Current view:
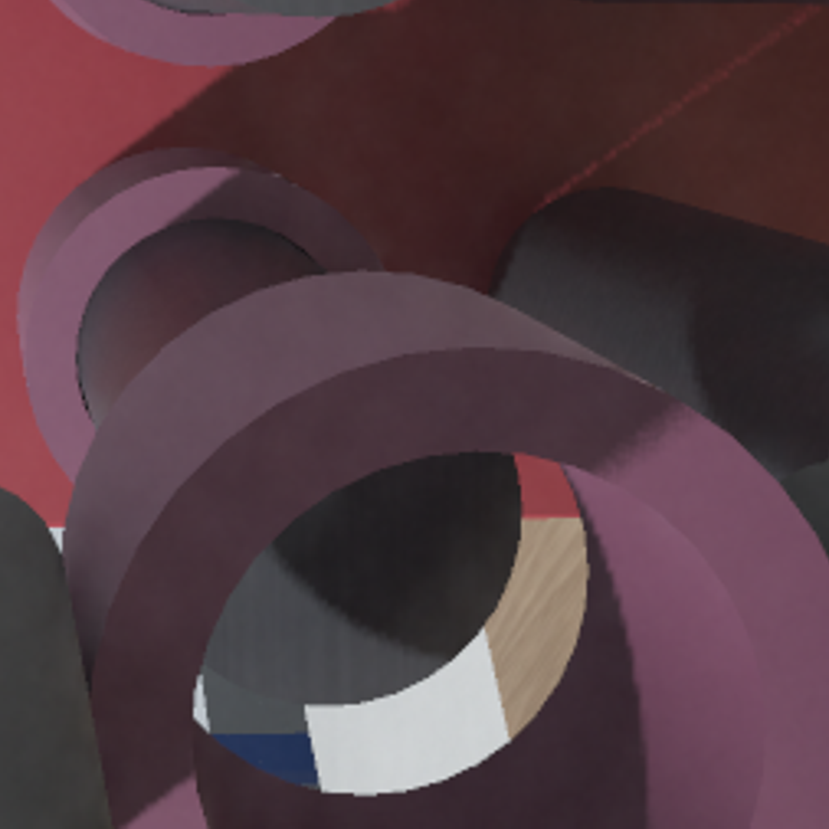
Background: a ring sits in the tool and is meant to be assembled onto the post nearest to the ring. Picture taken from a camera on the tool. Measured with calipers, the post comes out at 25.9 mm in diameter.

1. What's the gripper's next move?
It's lined up and straight, so push it straight on.

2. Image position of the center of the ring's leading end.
(364, 573)

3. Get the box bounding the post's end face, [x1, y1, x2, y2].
[132, 319, 520, 705]

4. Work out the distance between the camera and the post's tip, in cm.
11.7 cm

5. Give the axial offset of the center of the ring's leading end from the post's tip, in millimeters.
11

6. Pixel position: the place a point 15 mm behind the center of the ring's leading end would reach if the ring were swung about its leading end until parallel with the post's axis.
(435, 675)
